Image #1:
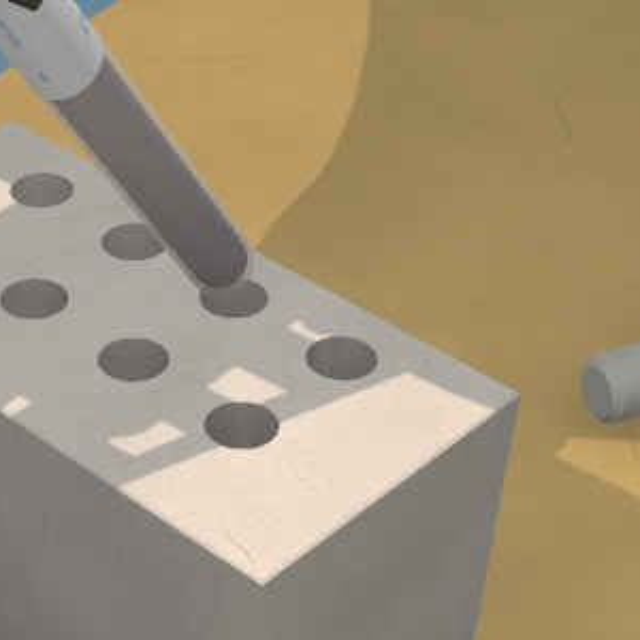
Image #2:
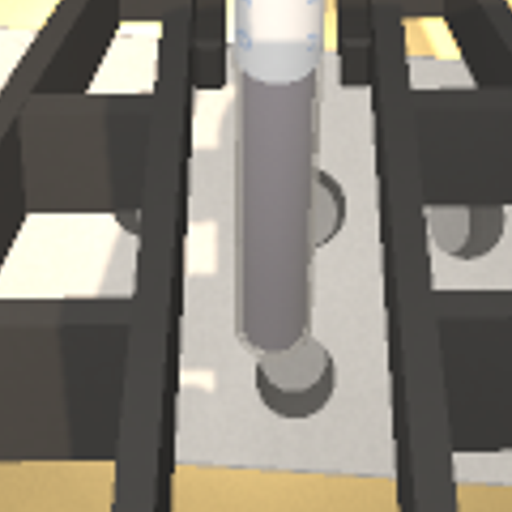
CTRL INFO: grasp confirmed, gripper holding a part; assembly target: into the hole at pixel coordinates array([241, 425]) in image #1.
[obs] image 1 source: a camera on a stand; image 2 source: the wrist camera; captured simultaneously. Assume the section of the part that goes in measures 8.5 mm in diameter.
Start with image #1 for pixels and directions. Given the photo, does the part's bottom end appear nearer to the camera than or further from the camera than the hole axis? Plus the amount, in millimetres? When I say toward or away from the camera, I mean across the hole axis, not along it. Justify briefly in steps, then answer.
Tip at (224, 267), hole at (241, 425)
Gap along the axis ≈ 8.6 mm
Pushed straight in, it lands at (223, 323)
Its miss has a component of 100.7 px further from the camera
Scale that way ≈ 4.94 px/mm
Offset = 100.7 / 4.94 = 20.4 mm
Answer: further, 20.4 mm

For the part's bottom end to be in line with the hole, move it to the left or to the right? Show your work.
Tip at (224, 267), hole at (241, 425)
Gap along the axis ≈ 8.6 mm
Pushed straight in, it lands at (223, 323)
Its miss has a component of 22.5 px to the left
Scale that way ≈ 8.01 px/mm
Offset = 22.5 / 8.01 = 2.8 mm
Answer: right

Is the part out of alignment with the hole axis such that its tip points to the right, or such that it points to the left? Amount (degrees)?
right, 21°

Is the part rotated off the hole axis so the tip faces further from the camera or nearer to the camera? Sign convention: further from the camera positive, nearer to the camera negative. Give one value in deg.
29
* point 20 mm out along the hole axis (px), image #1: (247, 286)
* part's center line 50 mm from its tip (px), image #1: (52, 45)
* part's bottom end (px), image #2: (273, 329)
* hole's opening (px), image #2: (148, 196)
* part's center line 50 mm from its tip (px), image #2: (278, 26)
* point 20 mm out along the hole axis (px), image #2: (135, 192)
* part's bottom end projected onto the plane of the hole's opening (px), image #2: (273, 326)

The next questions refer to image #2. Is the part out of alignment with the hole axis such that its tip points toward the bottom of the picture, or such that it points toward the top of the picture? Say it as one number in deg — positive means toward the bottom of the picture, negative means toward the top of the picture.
35

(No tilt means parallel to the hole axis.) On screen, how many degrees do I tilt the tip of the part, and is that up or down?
35°, up

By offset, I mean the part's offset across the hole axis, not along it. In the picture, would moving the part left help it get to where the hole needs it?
Yes

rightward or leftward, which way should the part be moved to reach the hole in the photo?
leftward
